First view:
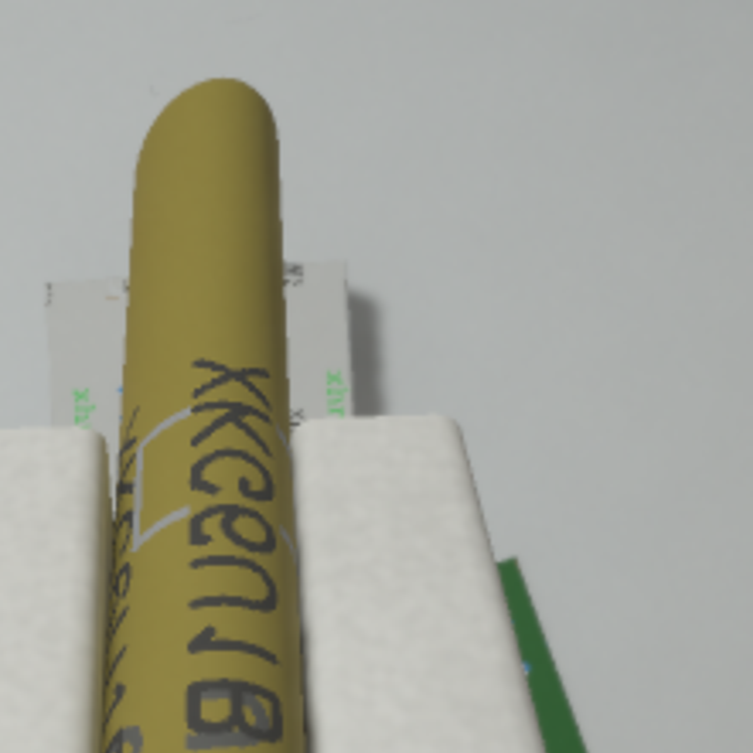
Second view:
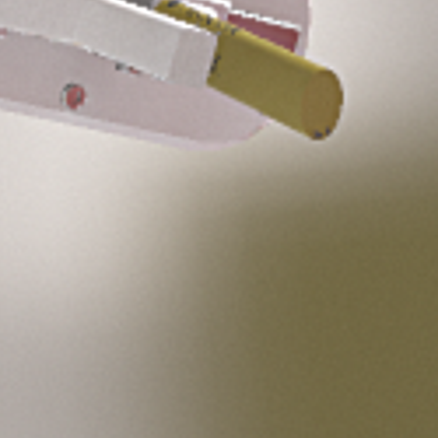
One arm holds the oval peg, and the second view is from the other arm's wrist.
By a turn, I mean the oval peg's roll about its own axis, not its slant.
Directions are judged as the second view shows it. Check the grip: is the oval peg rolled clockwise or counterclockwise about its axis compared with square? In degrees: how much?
counterclockwise, 17°
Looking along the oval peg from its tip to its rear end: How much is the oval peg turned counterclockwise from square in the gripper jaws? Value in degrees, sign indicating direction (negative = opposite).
17
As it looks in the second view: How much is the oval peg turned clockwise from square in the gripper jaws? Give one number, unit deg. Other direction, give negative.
-17
